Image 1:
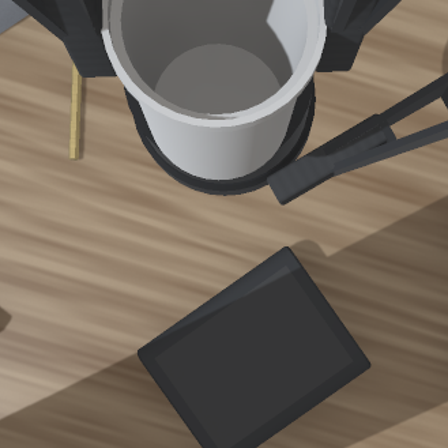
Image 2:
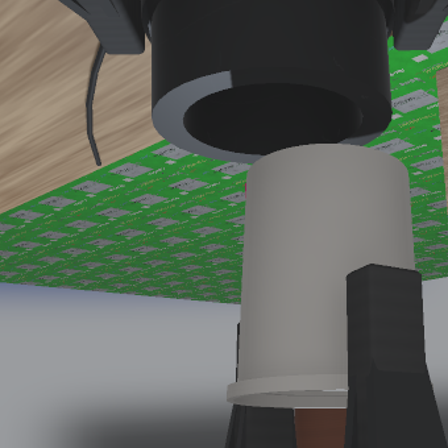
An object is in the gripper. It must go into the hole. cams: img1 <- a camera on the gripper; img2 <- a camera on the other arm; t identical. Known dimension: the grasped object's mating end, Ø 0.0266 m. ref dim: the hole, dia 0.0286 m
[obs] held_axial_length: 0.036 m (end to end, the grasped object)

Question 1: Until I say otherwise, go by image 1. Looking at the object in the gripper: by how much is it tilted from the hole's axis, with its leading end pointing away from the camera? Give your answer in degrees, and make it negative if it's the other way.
-4

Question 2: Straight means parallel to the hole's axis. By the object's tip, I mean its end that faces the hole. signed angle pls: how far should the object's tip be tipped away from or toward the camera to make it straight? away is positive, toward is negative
+4°

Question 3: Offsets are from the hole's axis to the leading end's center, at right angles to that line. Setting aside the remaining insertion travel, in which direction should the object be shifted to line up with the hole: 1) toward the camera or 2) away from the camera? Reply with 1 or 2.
2

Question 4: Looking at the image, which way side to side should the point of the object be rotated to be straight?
Right

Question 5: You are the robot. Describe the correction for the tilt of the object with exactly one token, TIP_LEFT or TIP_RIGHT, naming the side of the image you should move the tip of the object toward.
TIP_RIGHT
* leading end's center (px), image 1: [218, 110]
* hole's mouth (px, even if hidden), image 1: [218, 74]
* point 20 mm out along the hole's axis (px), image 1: [210, 35]
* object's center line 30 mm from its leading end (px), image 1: [215, 36]
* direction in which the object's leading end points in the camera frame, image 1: [-0.06, 0.06, 1.00]
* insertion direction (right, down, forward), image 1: [-0.01, -0.02, 1.00]
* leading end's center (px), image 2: [327, 179]
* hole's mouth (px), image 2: [273, 123]
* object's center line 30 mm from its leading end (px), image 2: [329, 360]
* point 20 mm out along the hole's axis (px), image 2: [278, 245]
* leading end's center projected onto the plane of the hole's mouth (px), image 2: [325, 132]
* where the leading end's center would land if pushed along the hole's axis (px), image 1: [221, 121]

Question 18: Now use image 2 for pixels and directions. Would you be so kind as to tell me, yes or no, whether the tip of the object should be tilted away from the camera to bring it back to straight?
No

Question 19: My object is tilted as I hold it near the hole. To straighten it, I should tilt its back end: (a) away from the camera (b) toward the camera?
a
